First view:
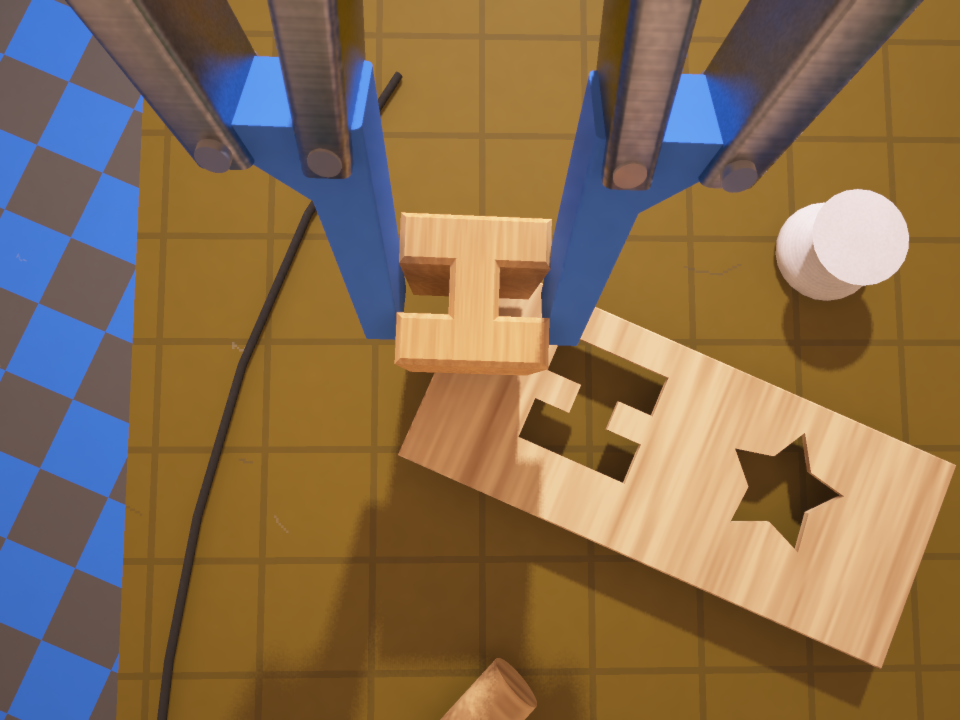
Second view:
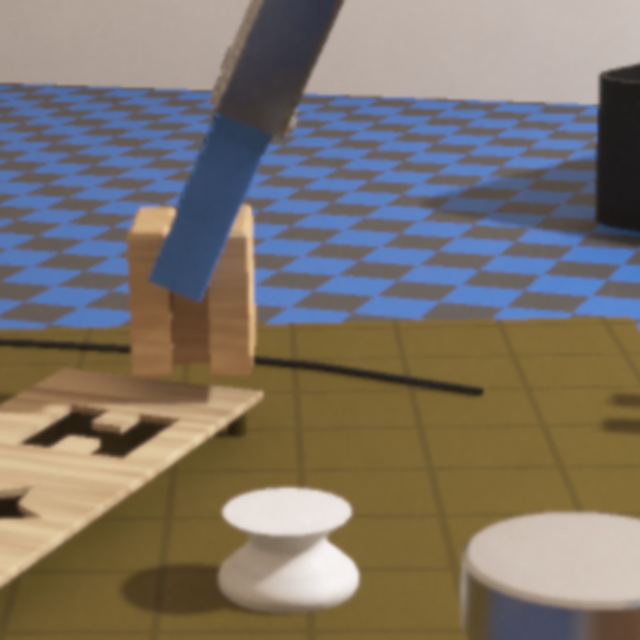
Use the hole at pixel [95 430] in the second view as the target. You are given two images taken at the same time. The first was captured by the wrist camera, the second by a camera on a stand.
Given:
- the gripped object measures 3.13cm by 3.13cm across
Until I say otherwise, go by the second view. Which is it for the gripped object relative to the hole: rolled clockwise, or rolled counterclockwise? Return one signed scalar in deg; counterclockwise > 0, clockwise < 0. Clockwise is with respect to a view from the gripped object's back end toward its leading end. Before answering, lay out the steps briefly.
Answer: Across its leading end, its midline runs from x=142, y=360 to x=248, y=359
Matched to the hole, that would run from x=148, y=354 to x=244, y=365
So it's rolled about 22° counterclockwise
Answer: 22

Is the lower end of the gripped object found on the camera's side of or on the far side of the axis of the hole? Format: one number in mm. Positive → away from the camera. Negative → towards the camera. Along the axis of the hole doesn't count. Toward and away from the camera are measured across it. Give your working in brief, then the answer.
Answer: The second view: leading end at x=195, y=359, hole at x=95, y=430
The first view: leading end at x=470, y=316, hole at x=594, y=407
Let g be the gap along the axis, d the offset away from the second view's camera, and s the offset to the right in the second view
s ≈ 27.0 mm
In the second view it looks 18.0 mm out along the axis: 0.95 g + 0.32 d - 0.01 s = 18.0
In the first view it looks -34.1 mm out along the axis: 0.22 g - 0.97 d - 0.12 s = -34.1
Solving: g = 7.9 mm, d = 33.6 mm
Answer: 33.6

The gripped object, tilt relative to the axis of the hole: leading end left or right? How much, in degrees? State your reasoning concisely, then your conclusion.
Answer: Leading end at x=195, y=359
10 mm back along its center line: x=194, y=324
If it were straight, that would be at x=194, y=324
The difference has a component of 0.3 px left
At about 3.71 px/mm, that's 0.3 / 3.71 = 0.1 mm
Its back end leans asin(0.1 / 10) = 1° that way, so its leading end points right
Answer: 1 degree right

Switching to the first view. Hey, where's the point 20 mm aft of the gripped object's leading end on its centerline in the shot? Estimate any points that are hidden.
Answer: x=472, y=304

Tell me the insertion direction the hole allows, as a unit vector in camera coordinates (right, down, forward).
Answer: [-0.02, 0.07, 1.00]

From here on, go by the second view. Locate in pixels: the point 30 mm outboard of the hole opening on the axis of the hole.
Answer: x=90, y=318

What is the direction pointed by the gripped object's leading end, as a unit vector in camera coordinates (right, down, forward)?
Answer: [0.05, 0.95, 0.31]

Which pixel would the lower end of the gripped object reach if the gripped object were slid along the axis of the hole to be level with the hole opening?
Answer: x=196, y=387

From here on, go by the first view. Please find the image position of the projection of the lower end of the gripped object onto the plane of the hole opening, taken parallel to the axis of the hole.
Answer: x=470, y=320

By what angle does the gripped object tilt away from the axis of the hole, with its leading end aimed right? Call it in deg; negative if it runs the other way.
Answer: -1
